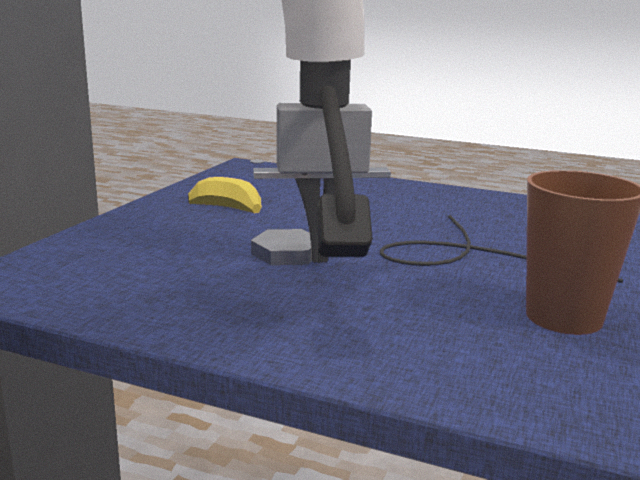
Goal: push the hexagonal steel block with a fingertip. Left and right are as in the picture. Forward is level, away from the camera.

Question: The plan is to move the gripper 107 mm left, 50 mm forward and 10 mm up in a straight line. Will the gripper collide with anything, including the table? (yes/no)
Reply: yes
